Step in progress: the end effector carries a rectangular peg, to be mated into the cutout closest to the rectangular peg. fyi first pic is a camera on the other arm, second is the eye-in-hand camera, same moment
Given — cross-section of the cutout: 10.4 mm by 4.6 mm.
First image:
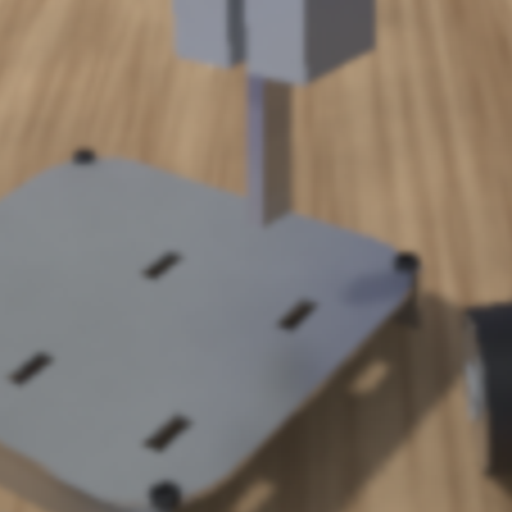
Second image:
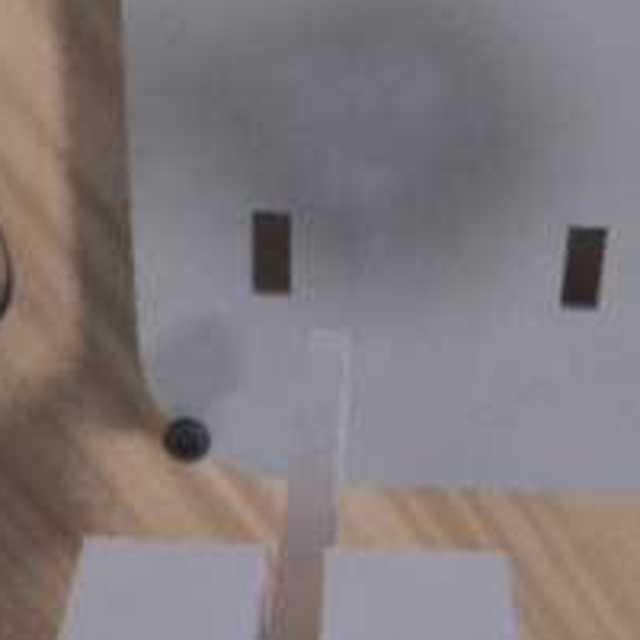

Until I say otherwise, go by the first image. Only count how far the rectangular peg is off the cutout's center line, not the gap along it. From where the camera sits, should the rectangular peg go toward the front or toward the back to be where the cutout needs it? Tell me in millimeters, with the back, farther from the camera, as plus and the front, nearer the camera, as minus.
-8 mm
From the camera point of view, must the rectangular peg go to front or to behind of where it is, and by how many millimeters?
To front, 8 mm
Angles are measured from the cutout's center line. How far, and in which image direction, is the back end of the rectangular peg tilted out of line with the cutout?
6° to the right
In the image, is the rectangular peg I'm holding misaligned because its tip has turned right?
No
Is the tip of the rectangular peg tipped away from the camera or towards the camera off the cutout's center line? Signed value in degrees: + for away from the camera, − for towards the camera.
-8
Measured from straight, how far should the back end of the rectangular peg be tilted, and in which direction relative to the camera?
8°, toward the camera
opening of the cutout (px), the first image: (297, 314)
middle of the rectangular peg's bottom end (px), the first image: (269, 217)
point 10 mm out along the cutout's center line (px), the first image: (293, 275)
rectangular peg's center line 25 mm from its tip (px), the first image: (270, 101)
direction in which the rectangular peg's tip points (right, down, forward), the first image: [-0.01, 0.97, 0.23]
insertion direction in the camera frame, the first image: [0.09, 0.93, 0.36]
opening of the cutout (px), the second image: (271, 254)
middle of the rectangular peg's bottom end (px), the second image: (328, 368)
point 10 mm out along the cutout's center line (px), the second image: (260, 290)
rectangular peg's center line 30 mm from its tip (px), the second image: (303, 596)
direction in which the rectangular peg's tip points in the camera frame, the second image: [0.08, -0.61, 0.79]
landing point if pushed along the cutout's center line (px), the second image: (339, 289)
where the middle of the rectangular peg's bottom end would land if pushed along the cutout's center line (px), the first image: (277, 293)
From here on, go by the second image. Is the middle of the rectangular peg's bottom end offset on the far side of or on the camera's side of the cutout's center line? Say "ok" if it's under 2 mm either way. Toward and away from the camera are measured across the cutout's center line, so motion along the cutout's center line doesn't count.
far side
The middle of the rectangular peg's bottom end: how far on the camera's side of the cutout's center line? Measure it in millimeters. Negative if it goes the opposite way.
-3
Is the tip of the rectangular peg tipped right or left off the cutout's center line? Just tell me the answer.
left
